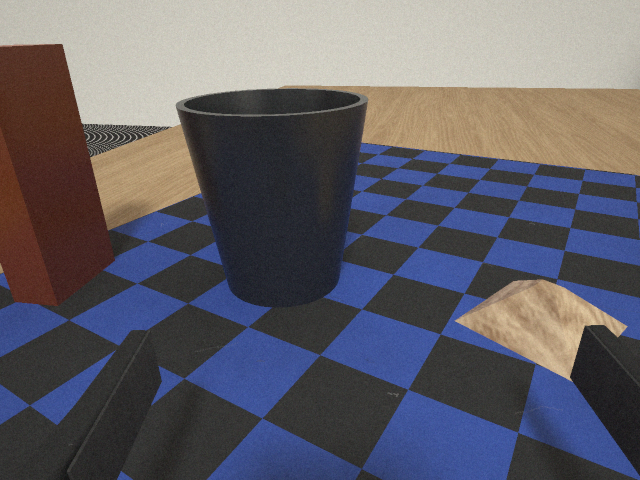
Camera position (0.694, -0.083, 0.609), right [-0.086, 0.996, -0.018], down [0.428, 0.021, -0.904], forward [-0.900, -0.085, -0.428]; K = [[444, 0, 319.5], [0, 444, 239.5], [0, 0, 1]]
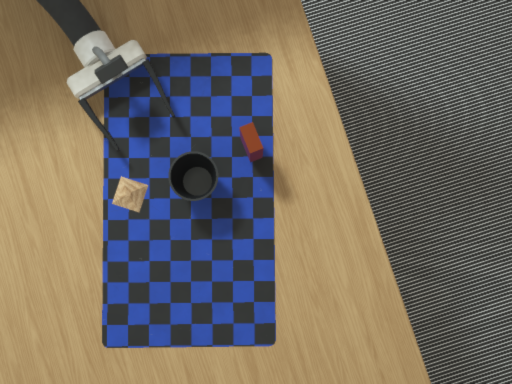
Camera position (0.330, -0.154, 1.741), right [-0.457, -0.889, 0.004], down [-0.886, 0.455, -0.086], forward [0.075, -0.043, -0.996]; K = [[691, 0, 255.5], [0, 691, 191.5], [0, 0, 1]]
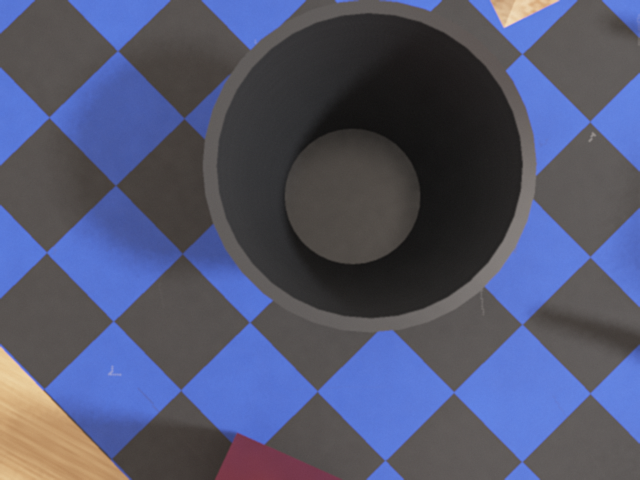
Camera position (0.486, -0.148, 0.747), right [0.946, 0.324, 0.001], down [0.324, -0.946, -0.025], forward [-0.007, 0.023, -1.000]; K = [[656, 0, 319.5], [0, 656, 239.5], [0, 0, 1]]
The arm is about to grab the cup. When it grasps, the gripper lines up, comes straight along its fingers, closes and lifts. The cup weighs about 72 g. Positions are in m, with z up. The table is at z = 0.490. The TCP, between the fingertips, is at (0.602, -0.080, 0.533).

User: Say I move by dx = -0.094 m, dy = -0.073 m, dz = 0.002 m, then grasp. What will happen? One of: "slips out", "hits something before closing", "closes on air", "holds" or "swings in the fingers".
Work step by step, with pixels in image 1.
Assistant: Open fingertips: (89, 211) and (323, 207)
Their height above the table: 0.045 m
Way in: a finger hits the cup at (324, 201).
Answer: hits something before closing
